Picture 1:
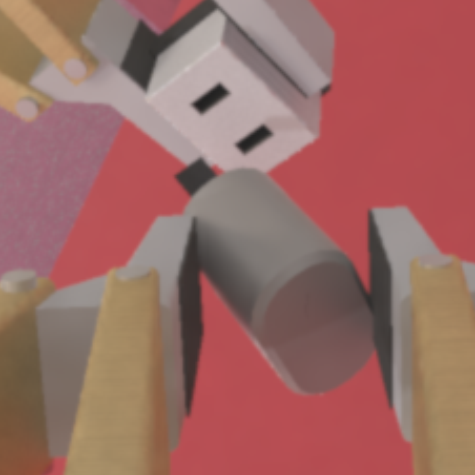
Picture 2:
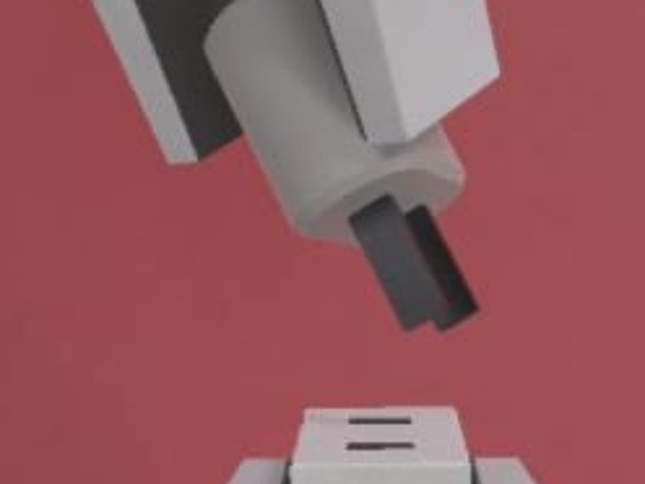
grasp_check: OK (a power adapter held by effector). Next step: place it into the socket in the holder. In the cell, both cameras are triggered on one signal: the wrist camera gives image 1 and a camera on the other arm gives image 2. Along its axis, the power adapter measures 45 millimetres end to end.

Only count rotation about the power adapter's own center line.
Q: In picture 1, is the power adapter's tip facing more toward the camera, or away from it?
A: Away
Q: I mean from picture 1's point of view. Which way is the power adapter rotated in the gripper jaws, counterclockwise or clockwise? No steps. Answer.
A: Counterclockwise
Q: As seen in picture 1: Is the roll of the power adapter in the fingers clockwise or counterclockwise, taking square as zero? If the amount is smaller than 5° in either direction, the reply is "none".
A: Counterclockwise
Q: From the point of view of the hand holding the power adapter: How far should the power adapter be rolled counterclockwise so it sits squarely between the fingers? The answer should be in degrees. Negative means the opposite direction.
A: -21
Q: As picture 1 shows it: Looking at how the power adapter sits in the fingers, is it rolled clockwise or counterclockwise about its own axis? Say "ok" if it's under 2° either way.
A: Counterclockwise
